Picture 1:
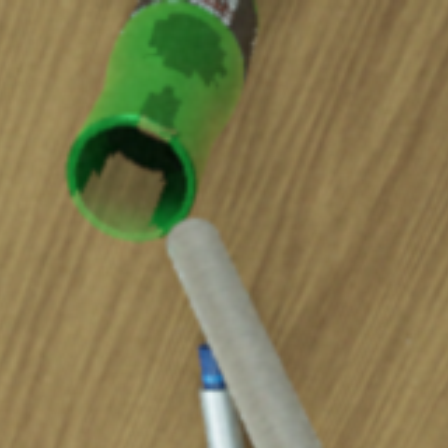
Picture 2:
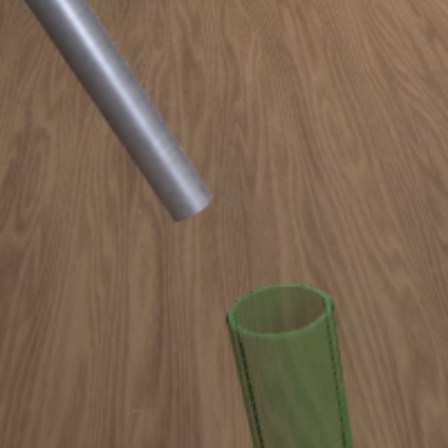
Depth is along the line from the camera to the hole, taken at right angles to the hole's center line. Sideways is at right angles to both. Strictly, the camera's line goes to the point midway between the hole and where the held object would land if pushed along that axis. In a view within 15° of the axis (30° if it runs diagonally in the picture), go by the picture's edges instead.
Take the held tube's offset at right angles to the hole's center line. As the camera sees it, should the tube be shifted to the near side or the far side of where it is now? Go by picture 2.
the far side
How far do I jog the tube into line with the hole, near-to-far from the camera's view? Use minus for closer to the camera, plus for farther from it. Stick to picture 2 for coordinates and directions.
+2 mm
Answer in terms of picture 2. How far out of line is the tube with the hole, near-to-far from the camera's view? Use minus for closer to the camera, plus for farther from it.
-2 mm
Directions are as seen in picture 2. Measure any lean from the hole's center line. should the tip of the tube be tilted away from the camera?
yes
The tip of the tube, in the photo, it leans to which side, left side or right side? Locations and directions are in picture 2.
right
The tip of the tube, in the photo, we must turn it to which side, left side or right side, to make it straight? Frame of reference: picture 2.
left
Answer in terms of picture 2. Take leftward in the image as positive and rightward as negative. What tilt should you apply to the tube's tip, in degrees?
21°
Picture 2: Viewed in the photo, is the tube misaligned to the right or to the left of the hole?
Left
